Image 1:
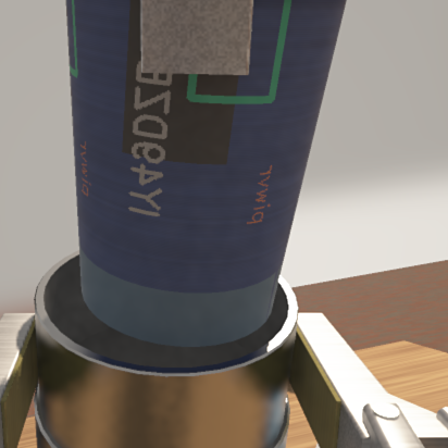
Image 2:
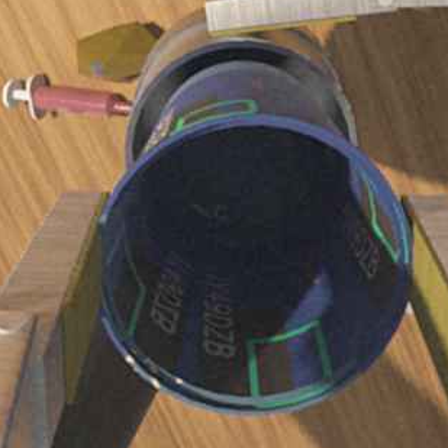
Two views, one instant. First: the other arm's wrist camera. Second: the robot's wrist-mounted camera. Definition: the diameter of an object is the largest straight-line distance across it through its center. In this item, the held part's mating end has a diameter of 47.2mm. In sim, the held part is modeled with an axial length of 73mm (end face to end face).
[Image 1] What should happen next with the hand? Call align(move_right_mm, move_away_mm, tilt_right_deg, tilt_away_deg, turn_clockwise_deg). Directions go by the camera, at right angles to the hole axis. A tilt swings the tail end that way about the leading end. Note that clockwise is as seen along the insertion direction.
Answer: align(-2.7, 0.4, -2, 1, 0)
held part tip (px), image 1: x=176, y=288
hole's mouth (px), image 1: x=165, y=290
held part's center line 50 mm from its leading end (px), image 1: x=194, y=89
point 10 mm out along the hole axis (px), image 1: x=167, y=255
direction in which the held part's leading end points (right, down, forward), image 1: [-0.05, 0.92, 0.39]
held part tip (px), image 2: x=242, y=145
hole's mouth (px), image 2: x=241, y=153
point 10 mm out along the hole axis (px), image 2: x=242, y=166
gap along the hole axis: 1.0 mm
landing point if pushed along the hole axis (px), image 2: x=242, y=144
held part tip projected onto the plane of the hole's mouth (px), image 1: x=176, y=292

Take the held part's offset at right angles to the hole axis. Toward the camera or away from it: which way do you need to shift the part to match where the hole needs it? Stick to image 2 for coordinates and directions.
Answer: Away

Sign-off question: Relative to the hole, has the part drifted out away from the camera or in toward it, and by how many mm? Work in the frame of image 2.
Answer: In toward the camera, 2.7 mm
